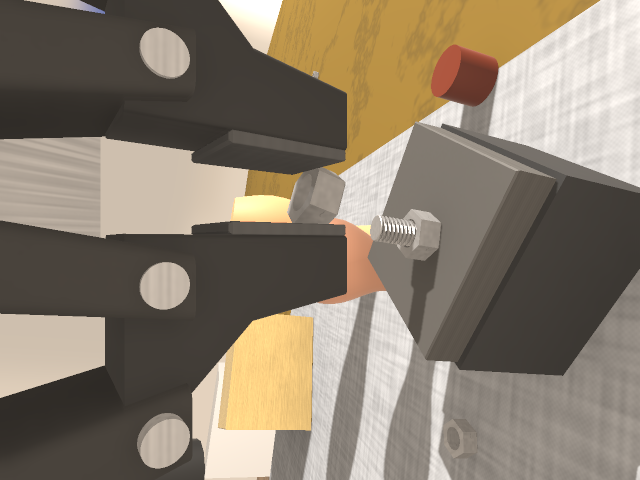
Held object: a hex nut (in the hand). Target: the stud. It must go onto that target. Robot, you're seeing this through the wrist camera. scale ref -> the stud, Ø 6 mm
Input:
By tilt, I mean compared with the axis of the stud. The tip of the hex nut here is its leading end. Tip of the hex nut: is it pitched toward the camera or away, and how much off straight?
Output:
Away, 8°

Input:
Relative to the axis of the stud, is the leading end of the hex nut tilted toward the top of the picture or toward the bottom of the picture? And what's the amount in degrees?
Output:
down, 11°

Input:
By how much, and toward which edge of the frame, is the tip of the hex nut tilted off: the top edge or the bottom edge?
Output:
11° toward the bottom edge

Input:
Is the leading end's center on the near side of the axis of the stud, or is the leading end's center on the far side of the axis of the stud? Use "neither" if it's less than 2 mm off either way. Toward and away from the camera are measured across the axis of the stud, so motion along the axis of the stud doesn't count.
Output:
near side
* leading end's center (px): (328, 203)
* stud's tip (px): (375, 227)
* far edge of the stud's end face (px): (370, 226)
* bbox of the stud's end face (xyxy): [369, 214, 381, 240]
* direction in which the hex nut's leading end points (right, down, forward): [0.86, 0.31, 0.40]
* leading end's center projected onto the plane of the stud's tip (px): (409, 218)
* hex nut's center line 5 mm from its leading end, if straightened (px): (300, 198)
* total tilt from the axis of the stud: 13°
